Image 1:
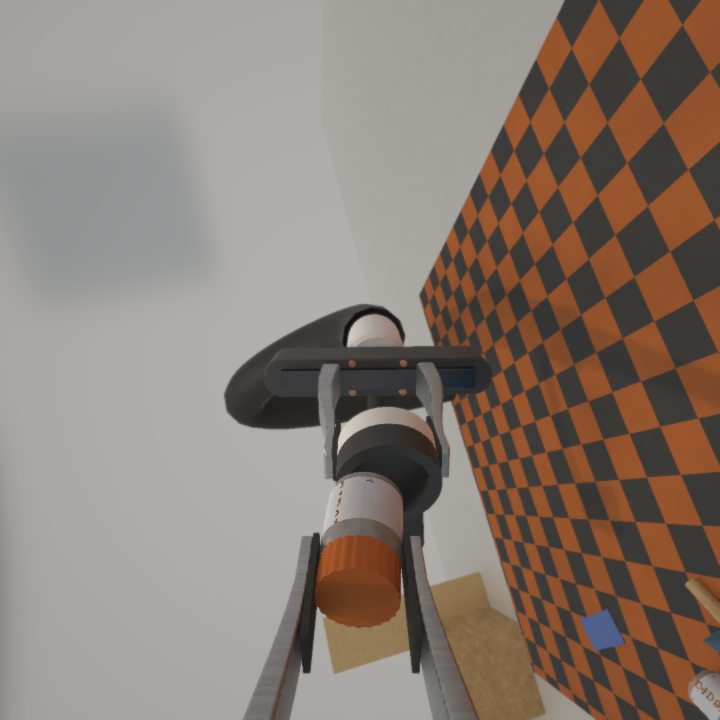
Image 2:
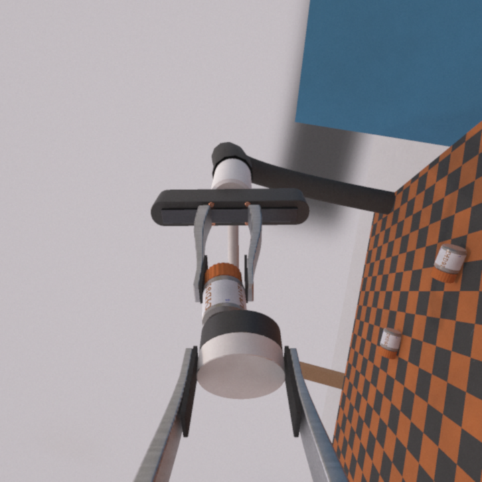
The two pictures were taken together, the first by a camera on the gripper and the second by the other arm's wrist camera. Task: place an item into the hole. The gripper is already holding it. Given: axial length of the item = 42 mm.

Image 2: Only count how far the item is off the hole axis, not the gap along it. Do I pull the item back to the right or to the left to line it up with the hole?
right
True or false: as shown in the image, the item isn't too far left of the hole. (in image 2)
False
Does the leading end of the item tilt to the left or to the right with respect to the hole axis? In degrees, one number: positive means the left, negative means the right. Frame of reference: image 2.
-4
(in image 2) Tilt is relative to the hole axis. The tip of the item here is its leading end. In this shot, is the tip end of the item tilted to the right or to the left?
It's tilted to the right.
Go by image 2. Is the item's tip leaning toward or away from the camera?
It's leaning toward the camera.
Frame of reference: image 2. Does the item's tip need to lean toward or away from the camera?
It needs to lean away from the camera.
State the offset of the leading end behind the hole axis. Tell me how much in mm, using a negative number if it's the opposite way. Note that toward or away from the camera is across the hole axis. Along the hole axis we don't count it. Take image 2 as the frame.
5.7
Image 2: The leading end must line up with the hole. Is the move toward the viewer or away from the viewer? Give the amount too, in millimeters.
5.7 mm toward
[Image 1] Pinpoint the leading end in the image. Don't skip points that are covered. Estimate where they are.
(366, 496)
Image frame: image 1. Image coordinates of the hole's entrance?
(388, 486)
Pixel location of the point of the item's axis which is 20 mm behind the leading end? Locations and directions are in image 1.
(362, 539)
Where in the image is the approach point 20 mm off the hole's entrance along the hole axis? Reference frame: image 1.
(391, 527)
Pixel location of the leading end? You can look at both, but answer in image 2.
(225, 324)
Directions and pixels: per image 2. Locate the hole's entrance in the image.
(240, 335)
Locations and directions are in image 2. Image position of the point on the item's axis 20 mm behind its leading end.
(224, 299)
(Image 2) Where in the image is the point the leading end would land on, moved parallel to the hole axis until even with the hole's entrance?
(224, 341)
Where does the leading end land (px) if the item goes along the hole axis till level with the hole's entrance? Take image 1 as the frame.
(366, 476)
